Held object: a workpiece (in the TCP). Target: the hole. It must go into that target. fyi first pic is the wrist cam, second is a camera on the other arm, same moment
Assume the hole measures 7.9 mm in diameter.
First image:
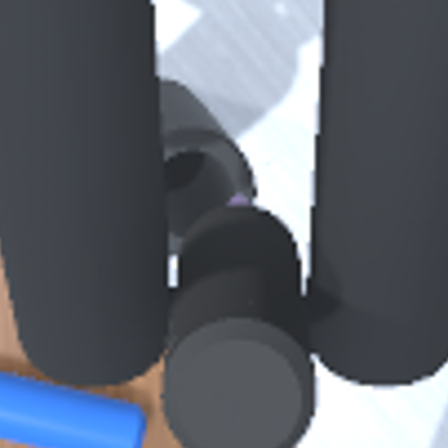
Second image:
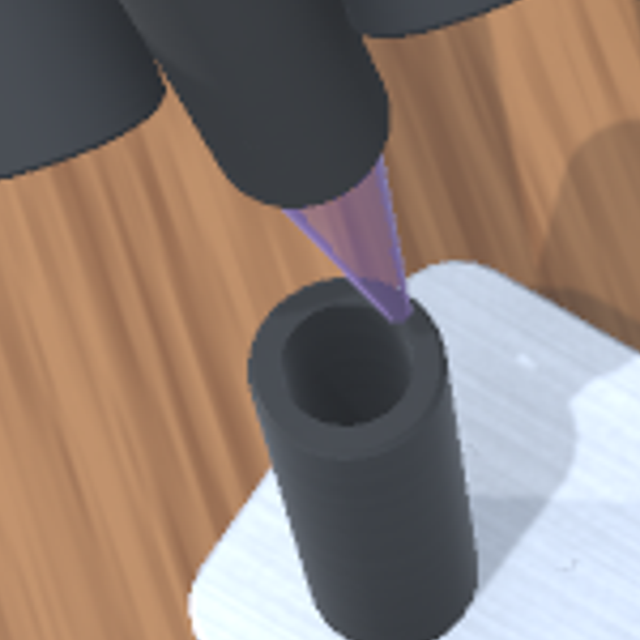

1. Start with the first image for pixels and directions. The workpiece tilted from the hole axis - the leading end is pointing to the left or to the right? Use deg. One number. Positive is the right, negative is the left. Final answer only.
8

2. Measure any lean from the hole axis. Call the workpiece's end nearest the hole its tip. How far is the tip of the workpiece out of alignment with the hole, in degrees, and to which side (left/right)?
8 degrees, right

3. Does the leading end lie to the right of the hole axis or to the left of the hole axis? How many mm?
4 mm right

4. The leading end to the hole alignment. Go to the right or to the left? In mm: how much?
4 mm left

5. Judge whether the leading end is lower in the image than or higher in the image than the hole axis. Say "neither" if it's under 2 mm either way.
neither

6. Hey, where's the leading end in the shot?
(239, 203)

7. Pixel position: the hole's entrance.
(191, 195)

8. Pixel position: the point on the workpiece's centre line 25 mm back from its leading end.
(239, 270)

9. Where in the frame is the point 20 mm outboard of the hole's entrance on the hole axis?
(221, 244)

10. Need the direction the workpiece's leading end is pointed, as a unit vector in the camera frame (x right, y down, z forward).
[0.00, -0.37, 0.93]

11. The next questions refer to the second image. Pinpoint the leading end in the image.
(398, 310)

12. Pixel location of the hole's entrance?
(346, 364)

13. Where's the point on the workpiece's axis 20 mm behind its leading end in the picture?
(315, 152)

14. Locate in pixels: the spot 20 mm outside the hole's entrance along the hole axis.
(309, 199)

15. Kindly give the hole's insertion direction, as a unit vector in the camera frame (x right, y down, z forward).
[-0.02, 0.25, 0.97]

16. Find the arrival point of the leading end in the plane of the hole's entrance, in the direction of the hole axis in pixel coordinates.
(405, 346)

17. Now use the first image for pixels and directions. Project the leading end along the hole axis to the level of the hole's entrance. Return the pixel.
(231, 192)
